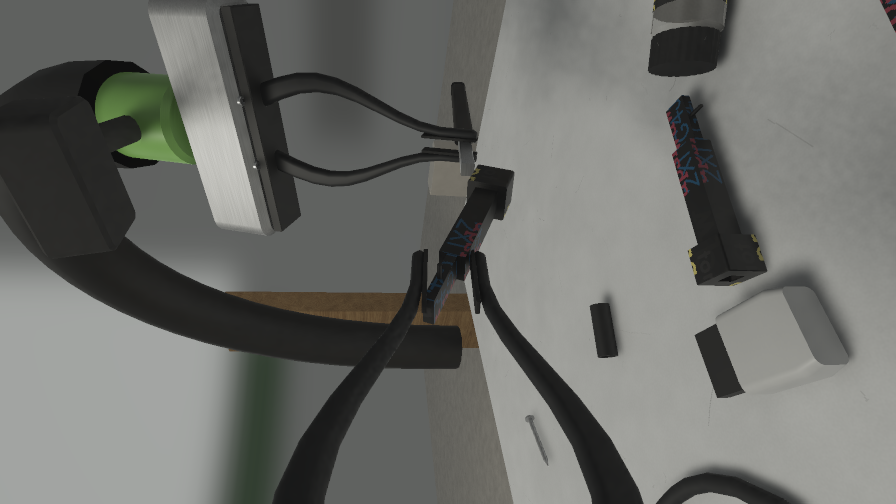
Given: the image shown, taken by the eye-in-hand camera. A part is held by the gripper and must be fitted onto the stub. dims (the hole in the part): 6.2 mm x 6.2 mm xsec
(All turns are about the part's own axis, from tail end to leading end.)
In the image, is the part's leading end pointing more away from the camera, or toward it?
away
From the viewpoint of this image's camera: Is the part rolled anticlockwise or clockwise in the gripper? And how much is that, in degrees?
anticlockwise, 1°
